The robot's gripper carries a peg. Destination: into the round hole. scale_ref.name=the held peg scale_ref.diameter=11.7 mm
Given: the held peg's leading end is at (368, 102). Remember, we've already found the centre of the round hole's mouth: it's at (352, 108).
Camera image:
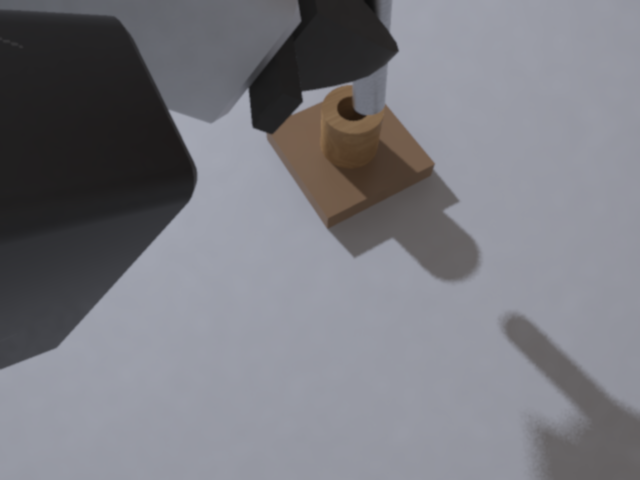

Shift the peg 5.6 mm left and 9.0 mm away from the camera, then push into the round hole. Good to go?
Not yet. Swing the peg's rear end 5° right and 3° towards the camera, pivoting on its tip. Then make that move, and push it straight in.
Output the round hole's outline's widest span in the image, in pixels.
32
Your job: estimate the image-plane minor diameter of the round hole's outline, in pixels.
25
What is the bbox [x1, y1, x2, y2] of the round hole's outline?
[336, 96, 369, 121]
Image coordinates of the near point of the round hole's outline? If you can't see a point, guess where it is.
(351, 121)
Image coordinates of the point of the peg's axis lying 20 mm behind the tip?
(370, 57)
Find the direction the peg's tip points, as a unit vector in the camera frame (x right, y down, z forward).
[0.05, 0.50, 0.86]
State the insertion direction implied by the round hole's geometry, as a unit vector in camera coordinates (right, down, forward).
[-0.02, 0.46, 0.89]
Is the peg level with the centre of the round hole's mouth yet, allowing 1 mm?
no
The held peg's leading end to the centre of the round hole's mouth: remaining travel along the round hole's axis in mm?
14.1 mm
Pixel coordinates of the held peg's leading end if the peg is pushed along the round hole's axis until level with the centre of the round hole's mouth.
(365, 128)
